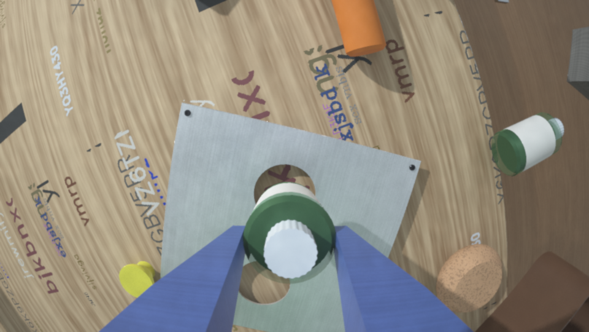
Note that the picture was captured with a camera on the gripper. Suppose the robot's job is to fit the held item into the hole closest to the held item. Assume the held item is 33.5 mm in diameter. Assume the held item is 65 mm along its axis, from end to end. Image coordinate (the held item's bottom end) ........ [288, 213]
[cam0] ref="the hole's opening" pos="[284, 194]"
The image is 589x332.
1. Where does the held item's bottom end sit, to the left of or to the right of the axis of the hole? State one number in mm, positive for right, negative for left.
+2

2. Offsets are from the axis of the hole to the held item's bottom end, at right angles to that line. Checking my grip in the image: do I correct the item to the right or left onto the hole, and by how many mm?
Left, 2 mm

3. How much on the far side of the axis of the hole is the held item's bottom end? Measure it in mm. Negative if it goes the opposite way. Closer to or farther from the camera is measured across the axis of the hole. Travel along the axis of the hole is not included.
0

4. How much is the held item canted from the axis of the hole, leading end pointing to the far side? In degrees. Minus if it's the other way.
+9

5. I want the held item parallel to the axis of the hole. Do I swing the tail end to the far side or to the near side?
far side

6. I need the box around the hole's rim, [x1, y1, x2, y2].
[253, 164, 315, 223]

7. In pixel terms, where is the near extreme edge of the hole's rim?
[285, 164]

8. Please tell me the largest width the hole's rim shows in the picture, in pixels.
62

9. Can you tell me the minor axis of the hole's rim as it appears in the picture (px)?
59

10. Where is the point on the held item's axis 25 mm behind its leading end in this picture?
[288, 224]

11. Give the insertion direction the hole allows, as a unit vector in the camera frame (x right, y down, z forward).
[-0.02, -0.19, 0.98]

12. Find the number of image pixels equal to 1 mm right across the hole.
1.6

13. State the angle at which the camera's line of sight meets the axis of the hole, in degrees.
17

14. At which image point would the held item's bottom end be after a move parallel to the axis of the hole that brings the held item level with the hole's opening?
[288, 195]

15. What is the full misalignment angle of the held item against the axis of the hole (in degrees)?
9
